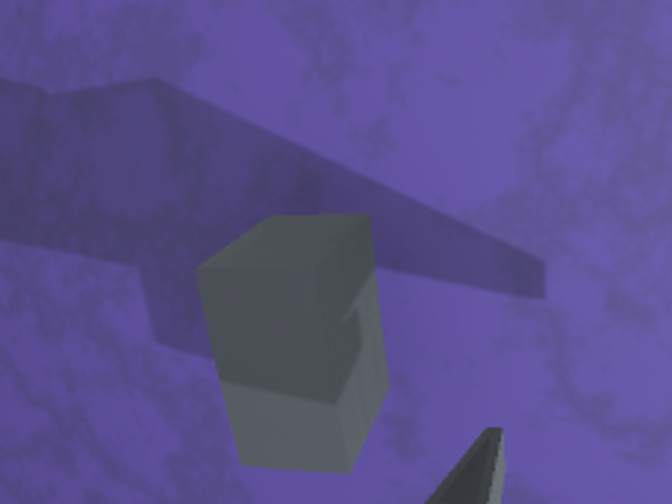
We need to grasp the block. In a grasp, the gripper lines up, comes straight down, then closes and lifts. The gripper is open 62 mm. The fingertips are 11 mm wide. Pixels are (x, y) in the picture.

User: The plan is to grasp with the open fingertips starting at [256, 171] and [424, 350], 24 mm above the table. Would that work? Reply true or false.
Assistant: false
